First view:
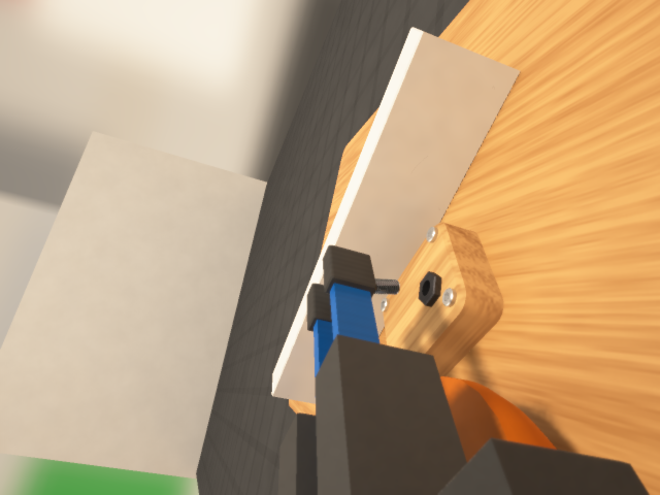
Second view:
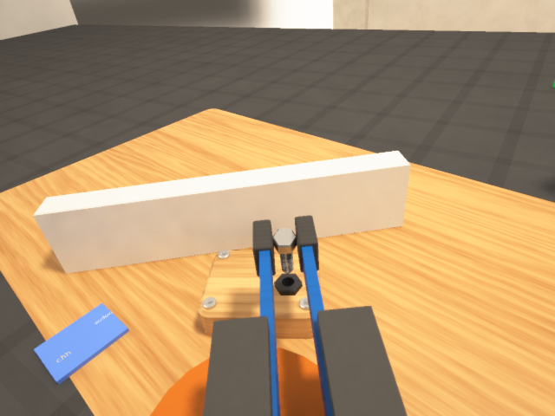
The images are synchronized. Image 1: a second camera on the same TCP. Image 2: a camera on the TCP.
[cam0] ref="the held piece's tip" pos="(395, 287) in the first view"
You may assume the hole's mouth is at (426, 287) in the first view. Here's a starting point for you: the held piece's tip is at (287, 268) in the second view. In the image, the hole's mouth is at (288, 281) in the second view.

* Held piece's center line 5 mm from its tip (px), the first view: (383, 286)
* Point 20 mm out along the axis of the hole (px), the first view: (371, 273)
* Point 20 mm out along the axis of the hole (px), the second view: (284, 246)
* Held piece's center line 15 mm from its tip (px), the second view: (285, 248)
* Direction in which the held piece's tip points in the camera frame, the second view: [0.07, 0.61, 0.79]
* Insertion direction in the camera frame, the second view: [0.09, 0.82, 0.57]
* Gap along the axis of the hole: 12.2 mm
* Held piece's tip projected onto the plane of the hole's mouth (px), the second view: (289, 289)
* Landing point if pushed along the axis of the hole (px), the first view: (429, 295)
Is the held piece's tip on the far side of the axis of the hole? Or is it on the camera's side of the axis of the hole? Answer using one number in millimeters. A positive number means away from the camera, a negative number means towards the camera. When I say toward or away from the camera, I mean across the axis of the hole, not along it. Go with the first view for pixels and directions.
-3.9
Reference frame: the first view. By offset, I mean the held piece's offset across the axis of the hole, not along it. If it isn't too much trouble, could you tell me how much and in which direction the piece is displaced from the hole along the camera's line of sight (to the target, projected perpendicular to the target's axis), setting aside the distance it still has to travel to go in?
3.9 mm toward the camera
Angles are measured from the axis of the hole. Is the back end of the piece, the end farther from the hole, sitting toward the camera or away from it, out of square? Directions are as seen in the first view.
Toward the camera
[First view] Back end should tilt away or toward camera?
away
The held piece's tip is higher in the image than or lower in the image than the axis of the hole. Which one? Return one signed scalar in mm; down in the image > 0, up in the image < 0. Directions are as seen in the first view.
+2.2
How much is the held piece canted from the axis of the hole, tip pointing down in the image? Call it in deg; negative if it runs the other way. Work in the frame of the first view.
-10
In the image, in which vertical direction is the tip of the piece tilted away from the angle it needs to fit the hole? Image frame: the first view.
Up
